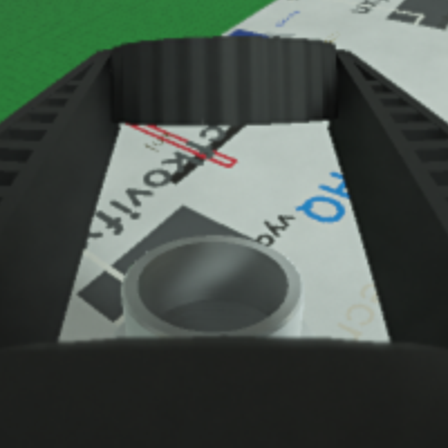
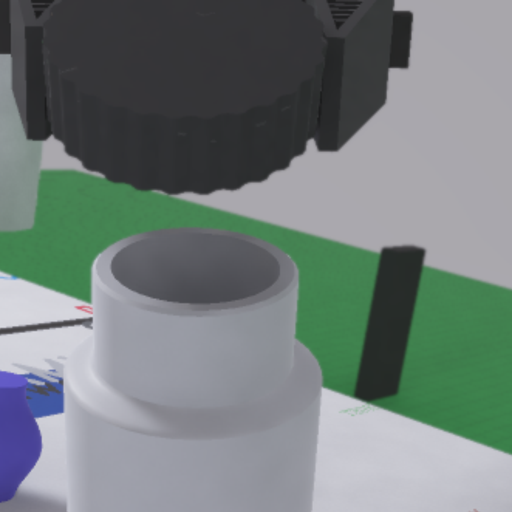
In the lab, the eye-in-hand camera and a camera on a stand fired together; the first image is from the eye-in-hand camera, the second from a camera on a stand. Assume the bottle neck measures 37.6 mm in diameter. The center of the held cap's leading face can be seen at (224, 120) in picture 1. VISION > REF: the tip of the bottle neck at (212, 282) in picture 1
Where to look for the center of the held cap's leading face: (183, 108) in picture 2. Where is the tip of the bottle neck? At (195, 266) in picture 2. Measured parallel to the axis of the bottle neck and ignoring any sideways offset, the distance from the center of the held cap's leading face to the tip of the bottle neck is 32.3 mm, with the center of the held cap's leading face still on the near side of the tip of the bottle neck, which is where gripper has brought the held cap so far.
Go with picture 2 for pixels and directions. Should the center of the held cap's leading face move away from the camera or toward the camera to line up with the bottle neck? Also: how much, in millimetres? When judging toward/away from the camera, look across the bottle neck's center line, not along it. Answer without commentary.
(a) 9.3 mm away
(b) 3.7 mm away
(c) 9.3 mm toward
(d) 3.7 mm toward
a
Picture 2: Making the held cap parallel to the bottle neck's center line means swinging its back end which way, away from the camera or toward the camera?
away
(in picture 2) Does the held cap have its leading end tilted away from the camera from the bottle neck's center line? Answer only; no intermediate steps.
yes
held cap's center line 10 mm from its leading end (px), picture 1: (223, 69)
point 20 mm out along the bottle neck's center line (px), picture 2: (198, 161)
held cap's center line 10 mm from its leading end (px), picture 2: (184, 55)
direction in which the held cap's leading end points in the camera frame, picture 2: [-0.03, 0.68, 0.74]
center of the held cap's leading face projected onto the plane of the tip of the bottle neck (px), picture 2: (179, 288)
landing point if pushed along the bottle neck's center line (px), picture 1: (224, 256)
